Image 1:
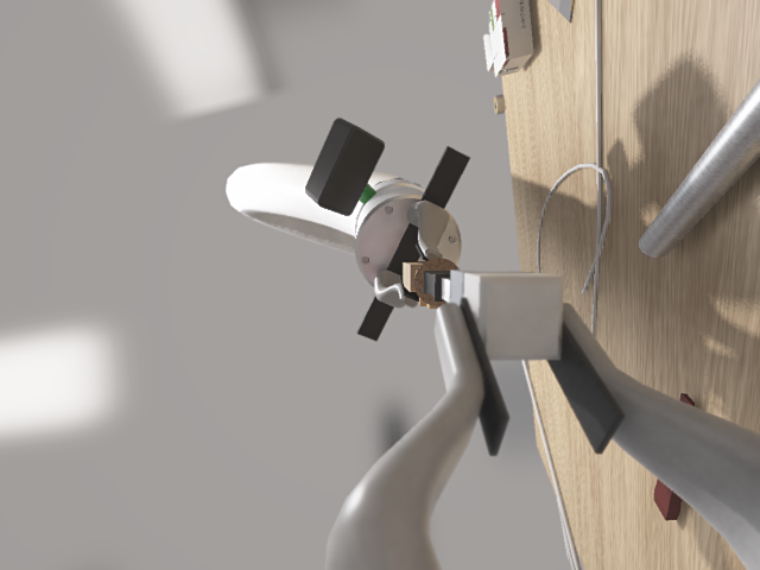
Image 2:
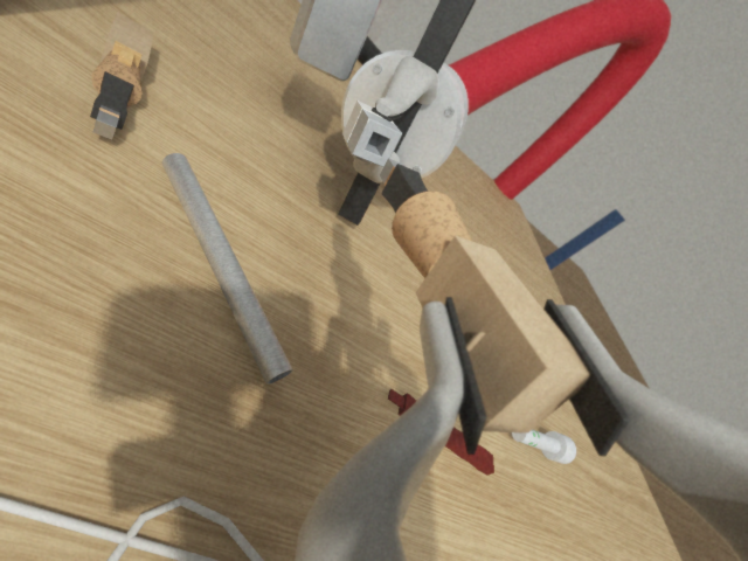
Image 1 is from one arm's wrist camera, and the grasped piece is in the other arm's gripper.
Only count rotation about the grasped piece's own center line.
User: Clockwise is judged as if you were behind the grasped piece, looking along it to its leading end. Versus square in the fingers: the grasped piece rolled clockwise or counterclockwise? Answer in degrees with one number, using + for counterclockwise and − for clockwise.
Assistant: -25
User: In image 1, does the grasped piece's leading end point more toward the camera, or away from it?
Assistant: Toward
